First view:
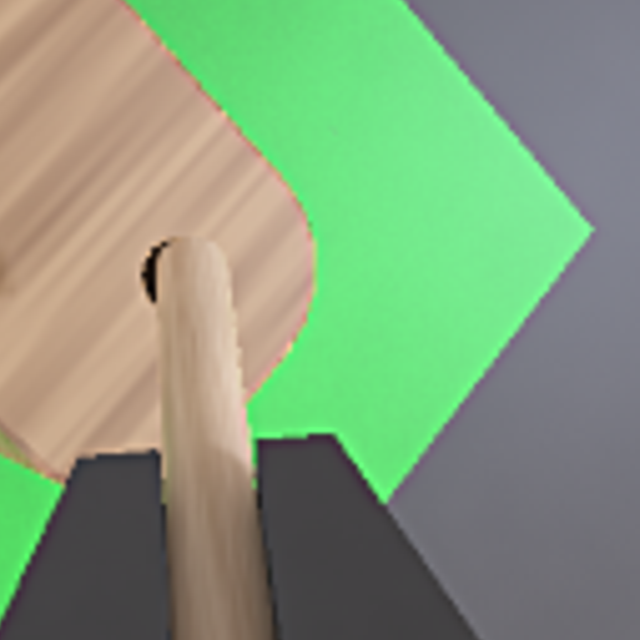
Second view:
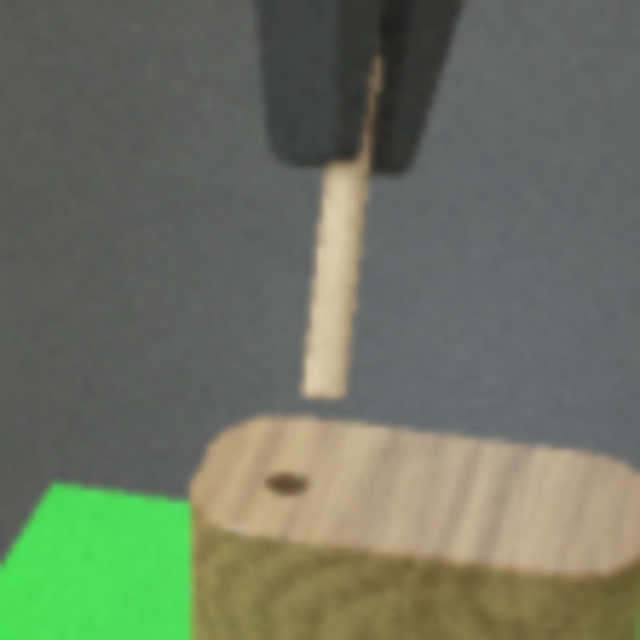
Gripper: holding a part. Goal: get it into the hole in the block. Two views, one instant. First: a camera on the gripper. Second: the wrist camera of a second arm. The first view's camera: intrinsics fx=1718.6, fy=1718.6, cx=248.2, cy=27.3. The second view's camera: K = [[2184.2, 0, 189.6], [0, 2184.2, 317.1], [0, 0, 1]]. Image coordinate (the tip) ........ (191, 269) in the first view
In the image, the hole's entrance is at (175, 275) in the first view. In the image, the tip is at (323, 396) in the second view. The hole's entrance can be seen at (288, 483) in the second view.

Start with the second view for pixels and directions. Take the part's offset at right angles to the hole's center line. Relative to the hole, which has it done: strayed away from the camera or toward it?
away
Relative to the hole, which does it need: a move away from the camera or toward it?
toward
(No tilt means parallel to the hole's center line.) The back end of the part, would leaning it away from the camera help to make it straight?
No
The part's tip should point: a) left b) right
b
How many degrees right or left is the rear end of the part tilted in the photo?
5° right.
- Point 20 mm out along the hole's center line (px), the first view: (301, 294)
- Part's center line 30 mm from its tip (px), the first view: (213, 526)
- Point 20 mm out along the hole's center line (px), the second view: (290, 340)
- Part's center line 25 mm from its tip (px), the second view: (344, 194)
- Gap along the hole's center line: 0.0117 m
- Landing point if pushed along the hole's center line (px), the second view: (321, 479)
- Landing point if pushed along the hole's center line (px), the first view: (125, 259)
